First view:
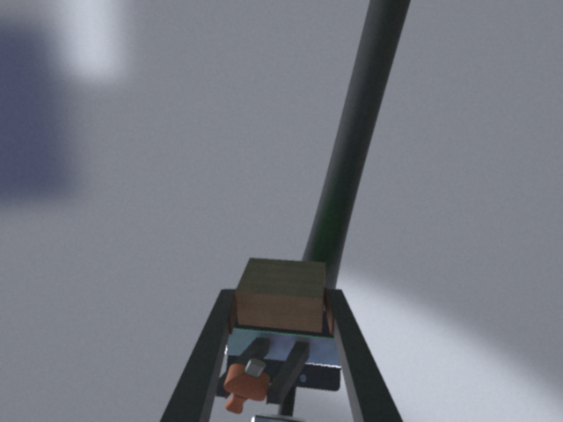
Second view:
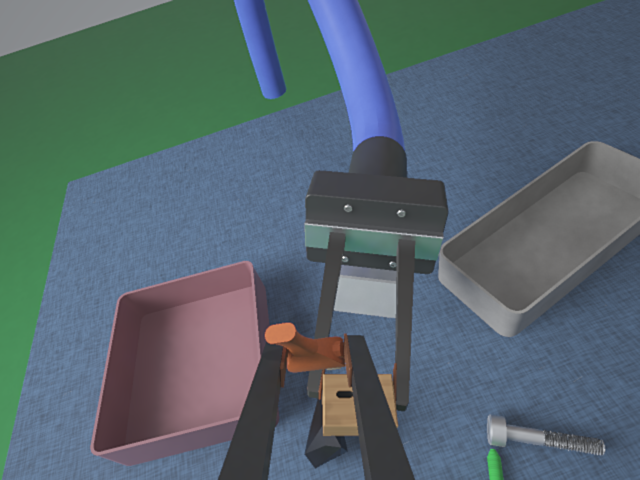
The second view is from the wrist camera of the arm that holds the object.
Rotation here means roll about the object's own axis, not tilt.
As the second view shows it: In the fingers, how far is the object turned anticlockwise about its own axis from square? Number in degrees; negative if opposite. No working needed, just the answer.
2

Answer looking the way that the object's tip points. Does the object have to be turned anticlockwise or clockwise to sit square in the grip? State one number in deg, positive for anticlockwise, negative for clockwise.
-2

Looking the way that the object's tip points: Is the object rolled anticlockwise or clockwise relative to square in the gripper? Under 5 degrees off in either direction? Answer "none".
none

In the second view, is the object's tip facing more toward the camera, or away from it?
Away
